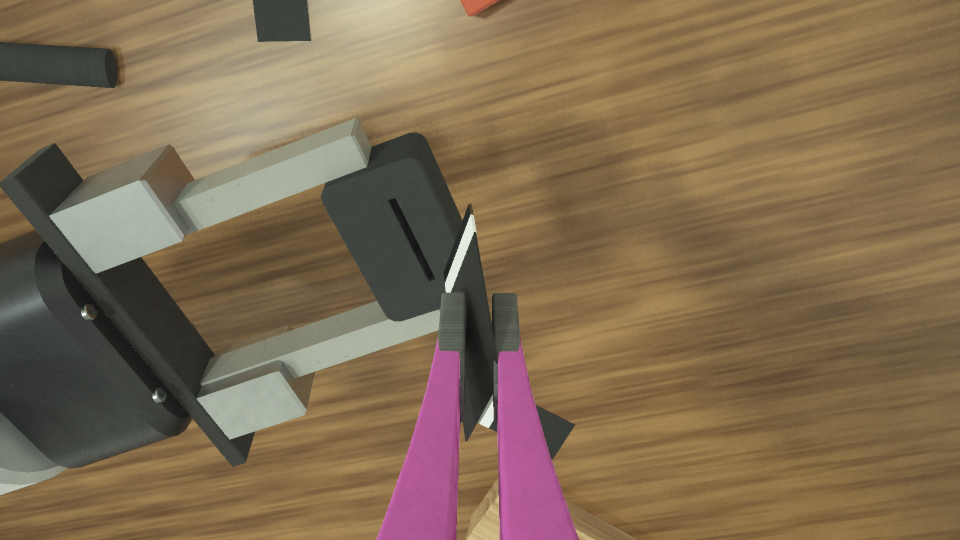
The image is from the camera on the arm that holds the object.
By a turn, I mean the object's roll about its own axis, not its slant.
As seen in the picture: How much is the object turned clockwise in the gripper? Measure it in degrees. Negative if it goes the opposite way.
15.6

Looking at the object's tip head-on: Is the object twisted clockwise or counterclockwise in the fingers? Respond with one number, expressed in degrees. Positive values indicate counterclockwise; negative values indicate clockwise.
15.6

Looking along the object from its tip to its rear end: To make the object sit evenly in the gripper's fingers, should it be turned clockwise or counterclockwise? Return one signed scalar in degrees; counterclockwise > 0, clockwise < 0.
-15.6
